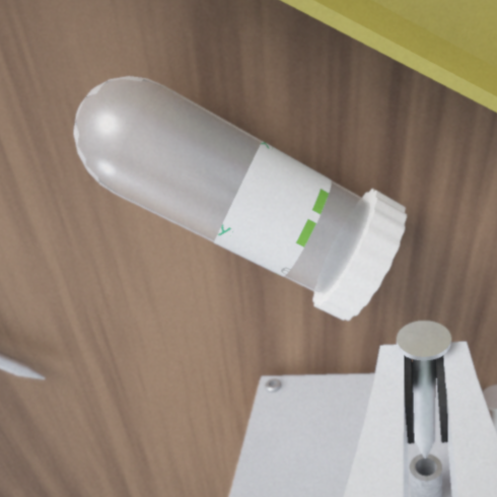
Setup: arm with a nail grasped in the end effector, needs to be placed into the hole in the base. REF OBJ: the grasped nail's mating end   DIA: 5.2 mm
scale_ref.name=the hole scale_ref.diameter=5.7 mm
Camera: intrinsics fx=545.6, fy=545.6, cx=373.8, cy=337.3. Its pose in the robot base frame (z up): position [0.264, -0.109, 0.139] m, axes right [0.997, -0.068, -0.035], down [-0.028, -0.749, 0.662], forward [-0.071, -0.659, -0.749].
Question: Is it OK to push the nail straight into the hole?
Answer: Yes. It's lined up and straight, so guide it straight in.

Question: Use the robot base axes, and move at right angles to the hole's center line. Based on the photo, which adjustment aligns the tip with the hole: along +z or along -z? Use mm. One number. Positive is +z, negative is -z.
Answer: 0.1

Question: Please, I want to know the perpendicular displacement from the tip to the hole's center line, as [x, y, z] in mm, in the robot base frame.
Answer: [0.1, 0.0, 0.1]

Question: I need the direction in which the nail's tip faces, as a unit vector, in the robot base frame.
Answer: [0.00, -1.00, 0.00]

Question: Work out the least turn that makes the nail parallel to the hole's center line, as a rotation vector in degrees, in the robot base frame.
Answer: [0, 0, 0]
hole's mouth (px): (425, 466)
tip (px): (425, 457)
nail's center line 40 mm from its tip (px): (423, 343)
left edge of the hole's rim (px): (415, 466)
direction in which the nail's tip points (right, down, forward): [0.07, 0.75, 0.66]
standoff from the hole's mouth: 4.1 mm
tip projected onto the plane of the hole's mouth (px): (425, 466)
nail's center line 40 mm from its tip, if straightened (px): (424, 343)
